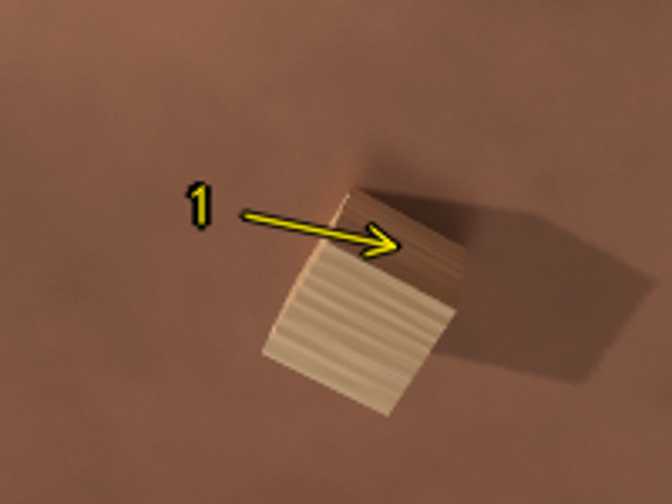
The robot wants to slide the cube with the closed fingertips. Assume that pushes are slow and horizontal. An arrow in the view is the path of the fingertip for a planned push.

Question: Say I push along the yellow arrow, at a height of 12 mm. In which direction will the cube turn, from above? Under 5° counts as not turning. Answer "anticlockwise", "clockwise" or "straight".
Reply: clockwise
